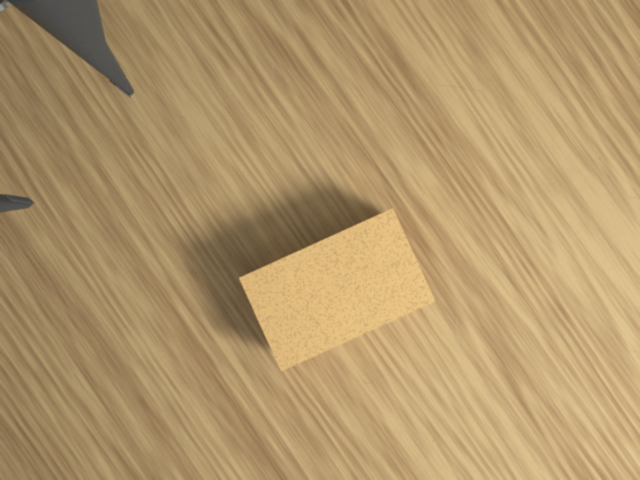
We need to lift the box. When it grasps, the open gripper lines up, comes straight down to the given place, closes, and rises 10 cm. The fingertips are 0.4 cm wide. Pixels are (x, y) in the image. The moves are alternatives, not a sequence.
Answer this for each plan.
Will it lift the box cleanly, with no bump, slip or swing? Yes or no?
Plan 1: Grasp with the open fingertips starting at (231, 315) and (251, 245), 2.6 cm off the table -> No
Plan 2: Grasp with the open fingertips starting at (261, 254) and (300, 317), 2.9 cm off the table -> No
